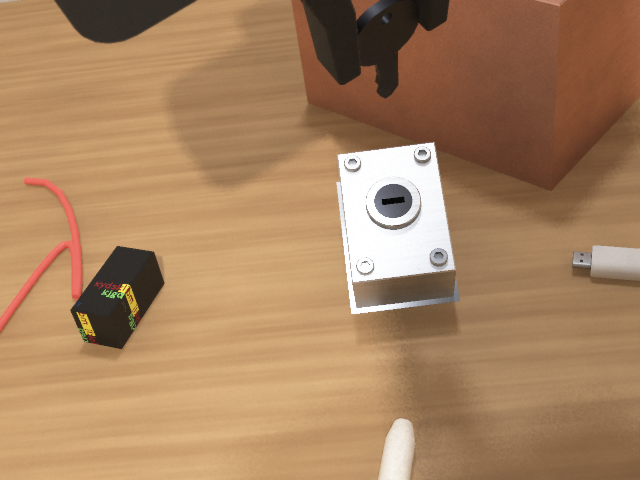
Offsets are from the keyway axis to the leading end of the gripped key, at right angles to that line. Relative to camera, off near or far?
Far

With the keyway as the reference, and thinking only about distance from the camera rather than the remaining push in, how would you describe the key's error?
Further from the camera than the target

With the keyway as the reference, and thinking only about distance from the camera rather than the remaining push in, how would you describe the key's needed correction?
Closer to the camera

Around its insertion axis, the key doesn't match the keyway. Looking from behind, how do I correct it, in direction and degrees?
Clockwise by 29°

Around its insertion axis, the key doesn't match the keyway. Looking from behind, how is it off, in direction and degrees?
Counter-clockwise by 29°

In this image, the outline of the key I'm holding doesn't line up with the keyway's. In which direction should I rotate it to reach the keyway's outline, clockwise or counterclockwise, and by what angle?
Clockwise, 29°.
